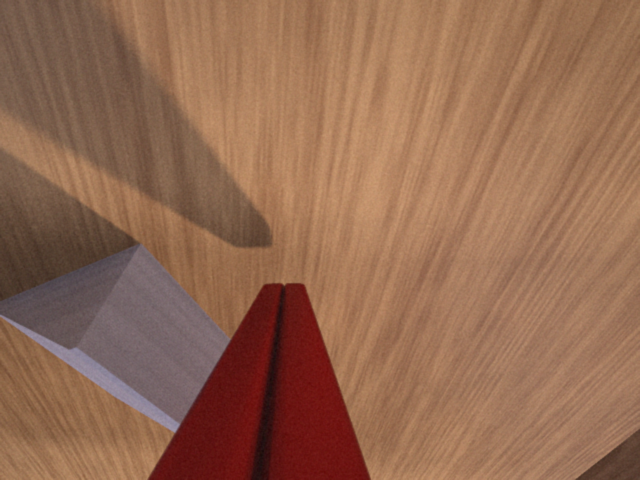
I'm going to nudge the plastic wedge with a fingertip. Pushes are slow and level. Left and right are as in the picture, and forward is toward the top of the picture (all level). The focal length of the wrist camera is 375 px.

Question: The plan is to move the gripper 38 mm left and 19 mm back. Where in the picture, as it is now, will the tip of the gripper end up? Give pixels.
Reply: [162, 336]

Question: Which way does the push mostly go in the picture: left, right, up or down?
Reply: left

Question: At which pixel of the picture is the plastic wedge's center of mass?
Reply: [132, 353]

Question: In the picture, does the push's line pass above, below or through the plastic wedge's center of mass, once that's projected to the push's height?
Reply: Through it

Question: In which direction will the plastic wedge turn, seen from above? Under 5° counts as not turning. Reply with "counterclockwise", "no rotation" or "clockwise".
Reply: no rotation

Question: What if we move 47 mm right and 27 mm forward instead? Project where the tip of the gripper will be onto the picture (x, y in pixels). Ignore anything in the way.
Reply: [490, 201]

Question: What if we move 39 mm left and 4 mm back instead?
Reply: [141, 301]
